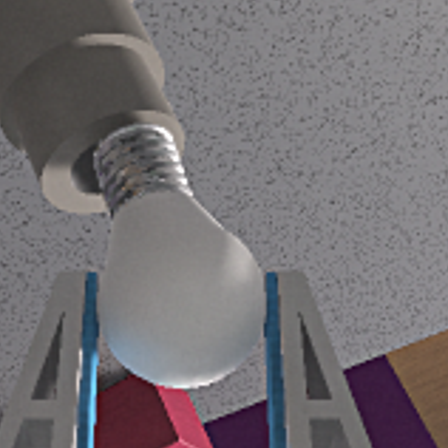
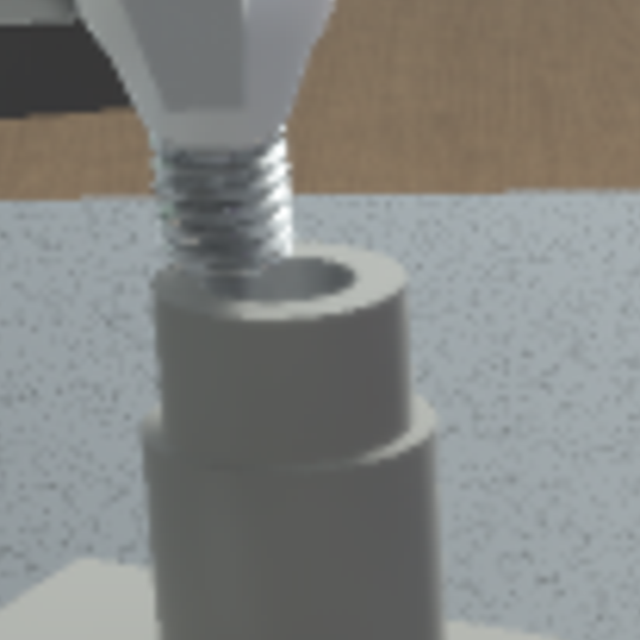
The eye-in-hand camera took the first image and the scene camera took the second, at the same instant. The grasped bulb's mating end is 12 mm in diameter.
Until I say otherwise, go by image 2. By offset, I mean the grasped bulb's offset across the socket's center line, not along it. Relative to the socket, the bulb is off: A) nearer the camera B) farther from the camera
B

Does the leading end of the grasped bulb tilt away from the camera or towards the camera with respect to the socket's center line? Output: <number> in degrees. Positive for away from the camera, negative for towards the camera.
7

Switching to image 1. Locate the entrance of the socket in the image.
(114, 164)

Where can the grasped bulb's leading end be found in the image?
(132, 148)

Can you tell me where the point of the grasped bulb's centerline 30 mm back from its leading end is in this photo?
(190, 331)

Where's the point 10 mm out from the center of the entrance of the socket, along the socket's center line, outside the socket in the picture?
(139, 217)

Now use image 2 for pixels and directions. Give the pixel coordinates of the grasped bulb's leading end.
(226, 253)

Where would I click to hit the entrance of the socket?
(279, 279)

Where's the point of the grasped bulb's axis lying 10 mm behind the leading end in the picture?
(218, 143)

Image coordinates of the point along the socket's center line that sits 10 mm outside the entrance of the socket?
(271, 165)

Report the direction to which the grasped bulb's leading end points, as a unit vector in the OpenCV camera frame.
[-0.03, 0.82, 0.57]

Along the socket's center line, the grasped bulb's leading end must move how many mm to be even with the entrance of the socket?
1.7 mm

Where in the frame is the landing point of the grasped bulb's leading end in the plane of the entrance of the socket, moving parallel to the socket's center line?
(227, 272)

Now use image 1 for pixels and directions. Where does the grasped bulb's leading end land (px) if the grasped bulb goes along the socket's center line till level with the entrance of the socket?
(128, 139)
